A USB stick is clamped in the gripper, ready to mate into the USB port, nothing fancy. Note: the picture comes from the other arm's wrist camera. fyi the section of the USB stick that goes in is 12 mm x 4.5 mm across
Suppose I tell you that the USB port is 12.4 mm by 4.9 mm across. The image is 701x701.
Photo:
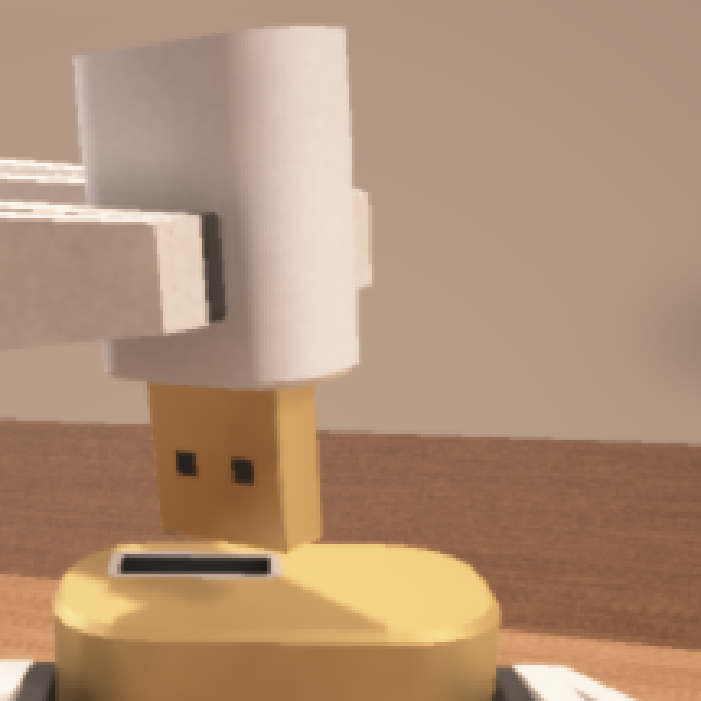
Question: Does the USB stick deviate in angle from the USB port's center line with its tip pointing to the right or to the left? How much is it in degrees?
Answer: 5° right
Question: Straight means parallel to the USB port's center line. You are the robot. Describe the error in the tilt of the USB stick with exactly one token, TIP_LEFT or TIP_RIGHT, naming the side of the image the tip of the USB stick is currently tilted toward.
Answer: TIP_RIGHT
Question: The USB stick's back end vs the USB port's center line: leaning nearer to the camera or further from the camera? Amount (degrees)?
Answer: 0°
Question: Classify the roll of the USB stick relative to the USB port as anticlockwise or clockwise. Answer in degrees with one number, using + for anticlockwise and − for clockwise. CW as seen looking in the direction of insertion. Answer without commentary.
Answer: -39
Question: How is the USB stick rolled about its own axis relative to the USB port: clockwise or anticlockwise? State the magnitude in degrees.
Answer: 39° clockwise
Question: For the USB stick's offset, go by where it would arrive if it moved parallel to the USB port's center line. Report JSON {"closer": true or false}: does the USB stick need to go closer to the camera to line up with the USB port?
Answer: {"closer": false}
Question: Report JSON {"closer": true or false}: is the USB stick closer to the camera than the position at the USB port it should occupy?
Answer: {"closer": true}
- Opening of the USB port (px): (195, 565)
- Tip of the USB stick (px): (239, 535)
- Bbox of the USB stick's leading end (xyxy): [159, 516, 323, 555]
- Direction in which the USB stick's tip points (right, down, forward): [0.08, 0.93, 0.36]
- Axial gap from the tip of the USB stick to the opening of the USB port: 5.2 mm
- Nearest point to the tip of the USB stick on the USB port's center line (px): (195, 504)
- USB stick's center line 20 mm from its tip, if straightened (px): (243, 254)
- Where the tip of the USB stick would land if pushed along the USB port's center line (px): (238, 600)
